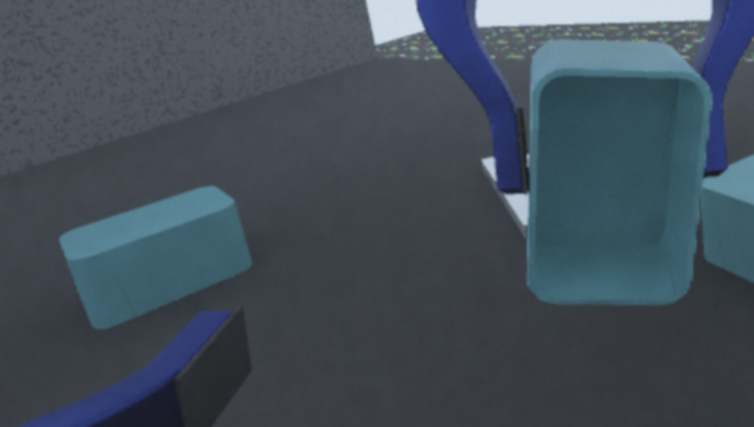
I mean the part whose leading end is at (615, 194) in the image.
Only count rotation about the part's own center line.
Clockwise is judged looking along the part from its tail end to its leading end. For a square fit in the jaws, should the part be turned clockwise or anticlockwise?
clockwise

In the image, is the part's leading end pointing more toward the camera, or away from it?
toward
